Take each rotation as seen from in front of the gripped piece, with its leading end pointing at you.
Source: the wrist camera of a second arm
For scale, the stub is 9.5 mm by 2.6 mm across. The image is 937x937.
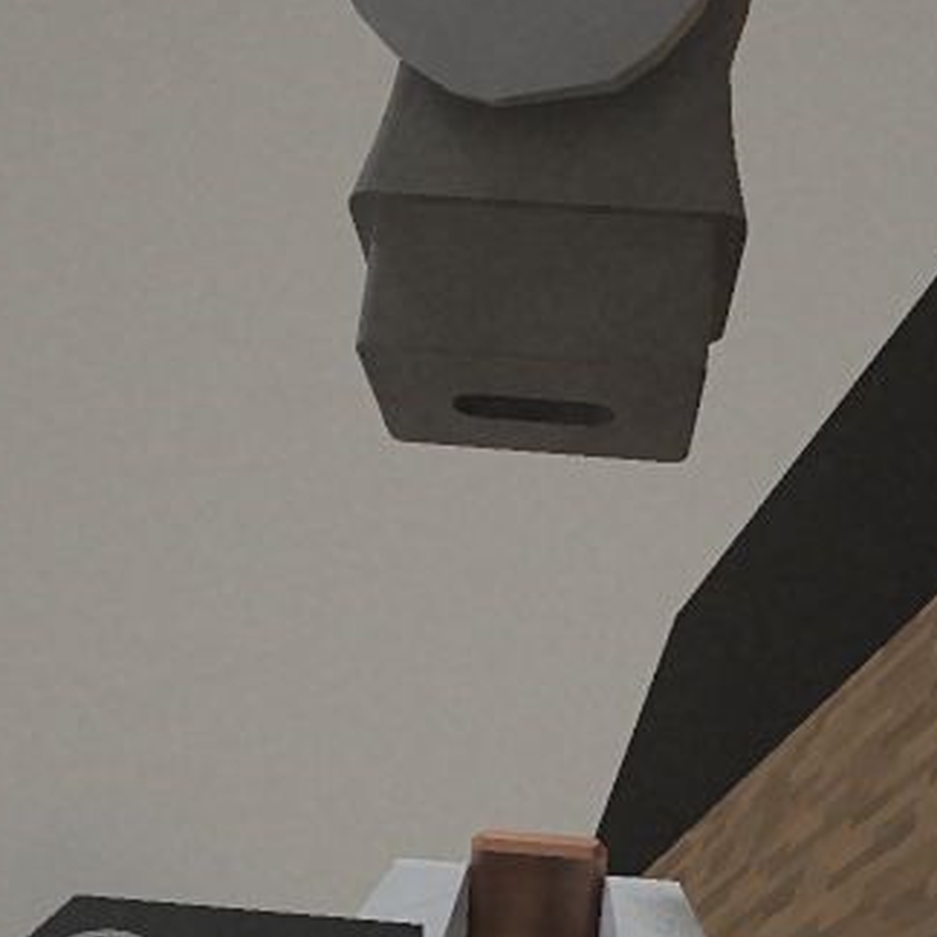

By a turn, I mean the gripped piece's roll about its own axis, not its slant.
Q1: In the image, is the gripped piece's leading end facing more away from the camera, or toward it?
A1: Toward

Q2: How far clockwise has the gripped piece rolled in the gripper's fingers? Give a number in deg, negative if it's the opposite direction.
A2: 4
